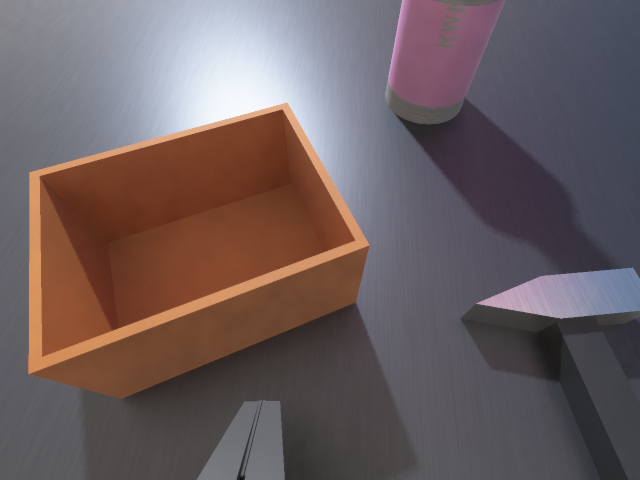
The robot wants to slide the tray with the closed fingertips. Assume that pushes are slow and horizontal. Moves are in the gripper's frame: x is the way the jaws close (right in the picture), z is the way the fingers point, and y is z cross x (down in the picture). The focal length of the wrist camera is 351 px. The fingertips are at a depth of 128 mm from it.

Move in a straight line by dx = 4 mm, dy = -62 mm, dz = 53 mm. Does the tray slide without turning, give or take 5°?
No.

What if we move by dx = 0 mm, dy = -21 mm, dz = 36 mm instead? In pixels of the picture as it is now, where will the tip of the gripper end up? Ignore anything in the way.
(273, 319)

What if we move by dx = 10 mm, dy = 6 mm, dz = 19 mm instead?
(295, 396)

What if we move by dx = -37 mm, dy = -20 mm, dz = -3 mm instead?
(153, 368)

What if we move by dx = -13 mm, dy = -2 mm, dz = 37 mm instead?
(247, 359)
